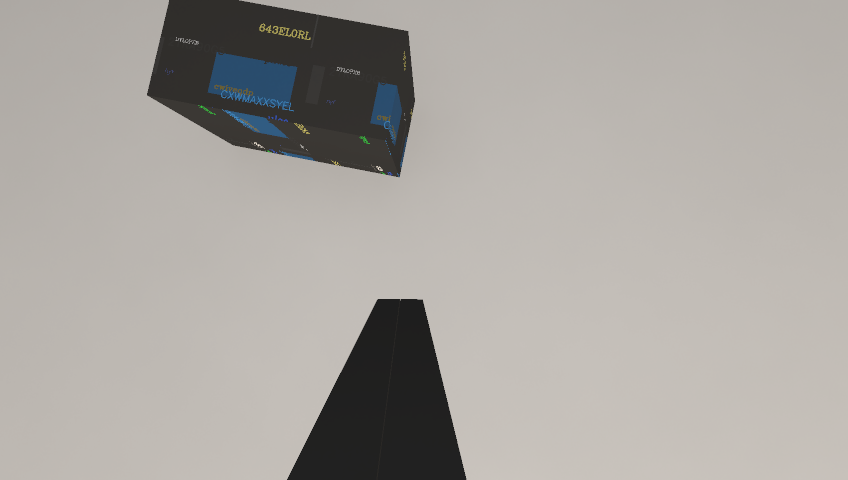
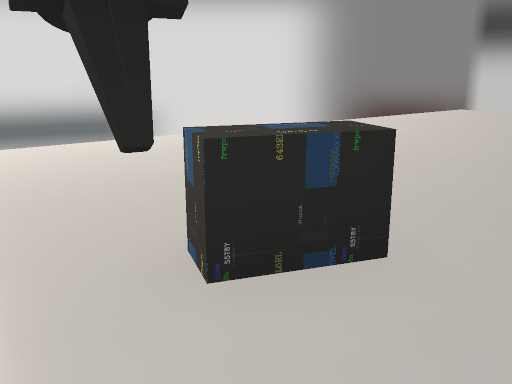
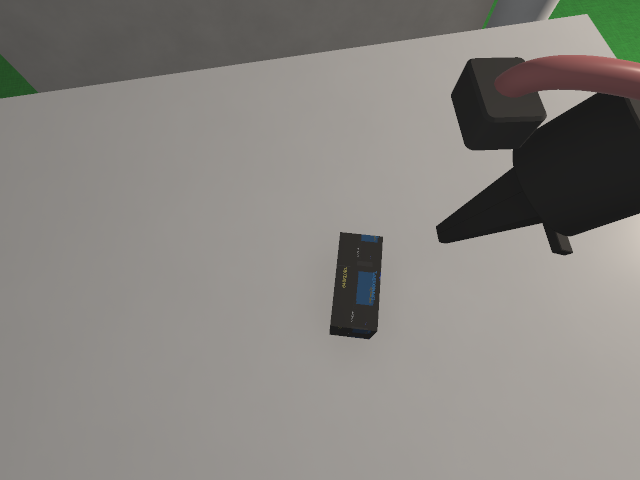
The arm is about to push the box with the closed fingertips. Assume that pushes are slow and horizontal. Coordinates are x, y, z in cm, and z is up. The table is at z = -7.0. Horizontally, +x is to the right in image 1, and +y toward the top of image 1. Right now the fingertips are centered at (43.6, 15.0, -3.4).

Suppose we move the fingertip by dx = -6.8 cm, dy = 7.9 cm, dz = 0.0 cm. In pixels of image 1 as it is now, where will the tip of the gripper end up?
(209, 81)

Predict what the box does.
It slides, and turns clockwise by about 20° (seen from above).
